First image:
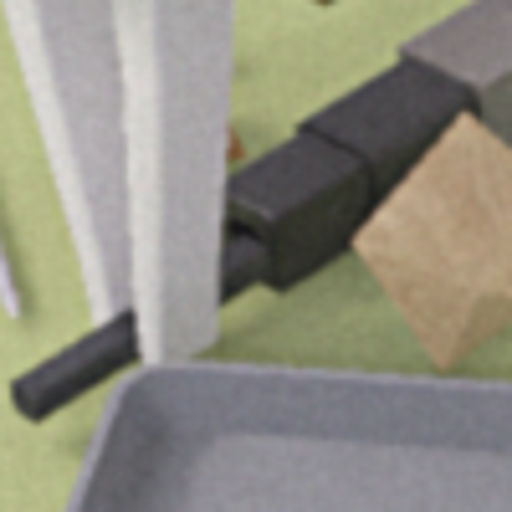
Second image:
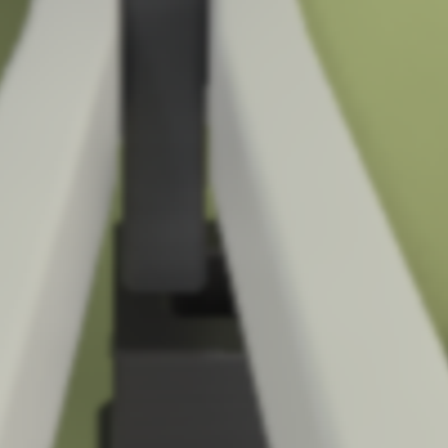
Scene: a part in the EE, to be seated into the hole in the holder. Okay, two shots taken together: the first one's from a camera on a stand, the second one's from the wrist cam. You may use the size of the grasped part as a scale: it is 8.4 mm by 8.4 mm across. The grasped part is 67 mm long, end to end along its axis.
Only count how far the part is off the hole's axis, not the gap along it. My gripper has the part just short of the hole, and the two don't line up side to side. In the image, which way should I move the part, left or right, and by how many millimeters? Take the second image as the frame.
Right, 5.1 mm
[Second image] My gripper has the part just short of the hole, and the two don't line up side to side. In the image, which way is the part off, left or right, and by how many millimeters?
Left, 5.1 mm
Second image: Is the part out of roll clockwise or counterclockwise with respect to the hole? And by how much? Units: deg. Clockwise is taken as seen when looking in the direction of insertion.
1° clockwise
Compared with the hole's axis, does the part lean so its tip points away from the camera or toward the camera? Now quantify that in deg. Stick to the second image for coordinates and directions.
0°
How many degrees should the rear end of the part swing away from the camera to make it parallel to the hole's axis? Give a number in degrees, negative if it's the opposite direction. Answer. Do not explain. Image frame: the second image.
0
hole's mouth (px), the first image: (246,241)
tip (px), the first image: (256,256)
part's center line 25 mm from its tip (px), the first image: (172,309)
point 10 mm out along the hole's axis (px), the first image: (213,262)
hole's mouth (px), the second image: (213,282)
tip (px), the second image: (163,263)
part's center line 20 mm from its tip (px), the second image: (164,106)
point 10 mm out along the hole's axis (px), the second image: (215,206)
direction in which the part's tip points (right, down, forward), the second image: [0.03, 0.83, 0.55]
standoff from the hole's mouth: 1.9 mm
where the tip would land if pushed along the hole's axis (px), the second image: (163,278)
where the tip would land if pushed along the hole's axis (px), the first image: (262,252)
